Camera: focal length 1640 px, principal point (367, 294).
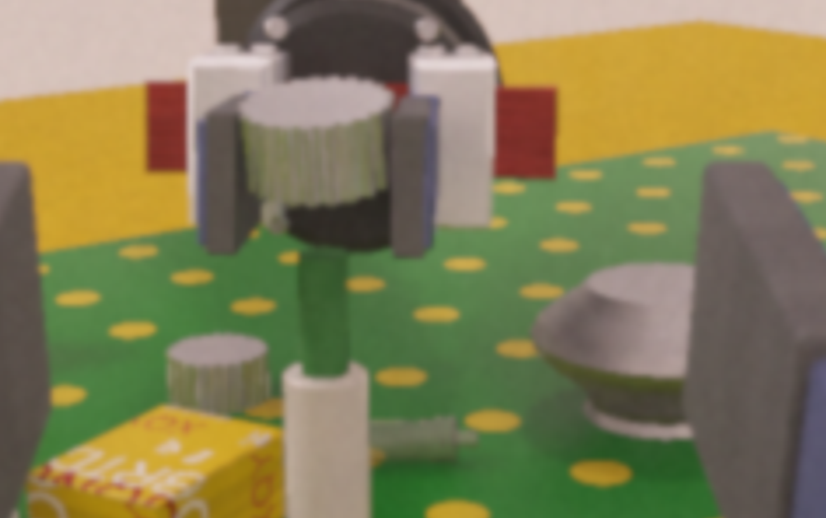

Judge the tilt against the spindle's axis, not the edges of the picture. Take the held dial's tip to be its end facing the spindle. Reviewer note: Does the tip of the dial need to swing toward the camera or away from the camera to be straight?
The tip needs to swing 9° toward the camera.
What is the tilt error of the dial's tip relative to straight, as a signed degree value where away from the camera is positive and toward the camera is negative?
+9°
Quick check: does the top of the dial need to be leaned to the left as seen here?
No.
